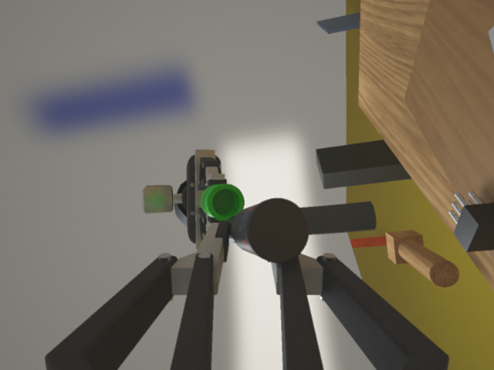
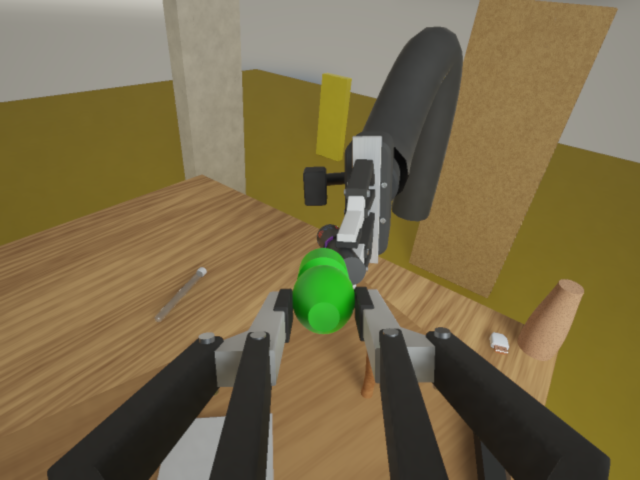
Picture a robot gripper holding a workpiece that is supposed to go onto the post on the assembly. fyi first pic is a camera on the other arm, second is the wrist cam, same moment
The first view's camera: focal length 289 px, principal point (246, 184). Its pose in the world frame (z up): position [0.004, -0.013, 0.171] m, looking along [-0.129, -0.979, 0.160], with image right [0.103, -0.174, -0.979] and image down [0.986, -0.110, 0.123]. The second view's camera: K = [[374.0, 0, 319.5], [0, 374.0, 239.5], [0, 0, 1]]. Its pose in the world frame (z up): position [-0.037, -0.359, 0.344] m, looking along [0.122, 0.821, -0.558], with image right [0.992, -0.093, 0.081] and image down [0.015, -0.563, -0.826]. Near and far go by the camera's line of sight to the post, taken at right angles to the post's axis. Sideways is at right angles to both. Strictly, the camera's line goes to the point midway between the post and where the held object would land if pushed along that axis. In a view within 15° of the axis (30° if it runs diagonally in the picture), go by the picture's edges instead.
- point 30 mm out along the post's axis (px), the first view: (231, 229)
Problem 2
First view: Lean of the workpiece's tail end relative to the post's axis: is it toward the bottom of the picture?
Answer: no
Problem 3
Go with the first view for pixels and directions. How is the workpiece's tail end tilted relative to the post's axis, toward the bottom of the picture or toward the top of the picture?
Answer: up
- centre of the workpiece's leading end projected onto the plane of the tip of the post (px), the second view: (320, 264)
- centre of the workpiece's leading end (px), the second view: (322, 270)
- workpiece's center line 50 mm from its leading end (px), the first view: (216, 200)
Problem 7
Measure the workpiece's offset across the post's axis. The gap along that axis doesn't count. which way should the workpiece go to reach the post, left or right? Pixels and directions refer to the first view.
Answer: right
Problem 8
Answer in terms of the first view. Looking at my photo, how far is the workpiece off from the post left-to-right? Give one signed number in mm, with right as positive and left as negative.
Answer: -6.0 mm
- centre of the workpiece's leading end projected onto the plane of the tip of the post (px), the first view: (228, 201)
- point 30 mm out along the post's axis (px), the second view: (362, 290)
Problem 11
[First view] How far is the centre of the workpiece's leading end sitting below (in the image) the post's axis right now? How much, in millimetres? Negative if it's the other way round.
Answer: -17.6
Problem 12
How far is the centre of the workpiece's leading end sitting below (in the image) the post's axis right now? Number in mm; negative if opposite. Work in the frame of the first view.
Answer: -17.6
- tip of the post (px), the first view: (237, 229)
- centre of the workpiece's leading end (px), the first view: (226, 202)
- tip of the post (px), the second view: (351, 271)
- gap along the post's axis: 11.4 mm
